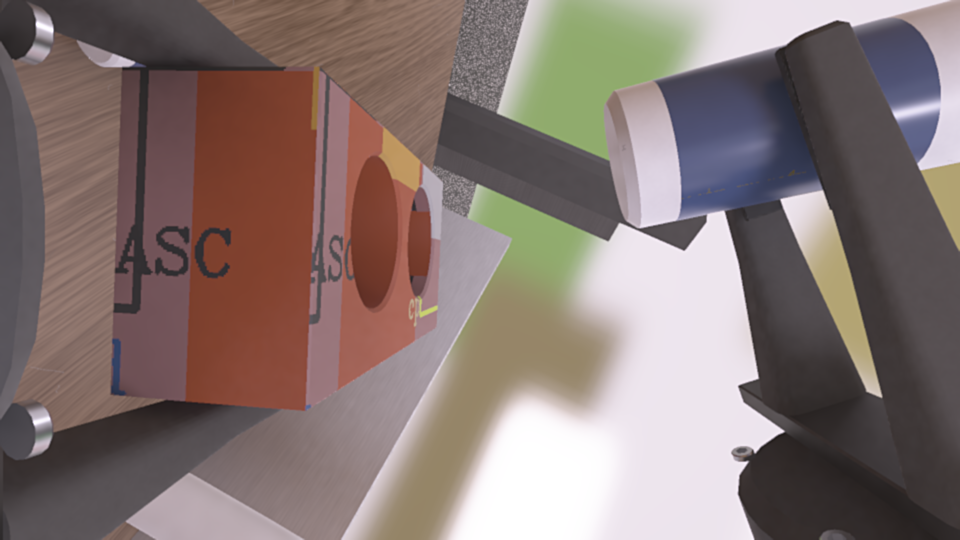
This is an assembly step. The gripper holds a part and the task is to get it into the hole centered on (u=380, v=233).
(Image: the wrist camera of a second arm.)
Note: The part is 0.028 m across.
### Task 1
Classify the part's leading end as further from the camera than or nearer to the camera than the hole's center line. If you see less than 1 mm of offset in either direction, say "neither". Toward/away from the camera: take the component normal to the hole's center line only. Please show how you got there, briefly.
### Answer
Leading end at (615, 163), hole at (380, 233)
Gap along the axis ≈ 48.9 mm
Pushed straight in, it lands at (384, 158)
Its miss has a component of 4.1 px further from the camera
Scale that way ≈ 1.45 px/mm
Offset = 4.1 / 1.45 = 2.8 mm
Answer: Further
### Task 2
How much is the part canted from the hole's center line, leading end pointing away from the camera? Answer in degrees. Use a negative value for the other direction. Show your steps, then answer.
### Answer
If it were straight, the part would be seen about 99° from end-on
It's seen about 95° from end-on
Its rear end leans 99 - 95 = 4° nearer to the camera, so its leading end points further from the camera
Answer: 4
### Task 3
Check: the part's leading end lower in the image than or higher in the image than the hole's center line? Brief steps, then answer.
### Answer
Leading end at (615, 163), hole at (380, 233)
Gap along the axis ≈ 48.9 mm
Pushed straight in, it lands at (384, 158)
Its miss has a component of 74.9 px toward the top of the picture
Scale that way ≈ 4.67 px/mm
Offset = 74.9 / 4.67 = 16.0 mm
Answer: Higher
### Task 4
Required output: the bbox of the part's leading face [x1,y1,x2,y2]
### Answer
[603, 104, 628, 220]
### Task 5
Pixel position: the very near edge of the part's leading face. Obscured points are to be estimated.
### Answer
(621, 159)
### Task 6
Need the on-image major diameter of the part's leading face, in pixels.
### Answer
118 px
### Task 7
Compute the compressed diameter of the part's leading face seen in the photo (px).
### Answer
12 px
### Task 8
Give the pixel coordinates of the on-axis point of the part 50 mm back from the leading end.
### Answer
(892, 98)
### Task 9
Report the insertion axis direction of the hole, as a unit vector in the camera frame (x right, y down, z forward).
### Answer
[-0.99, -0.05, 0.11]
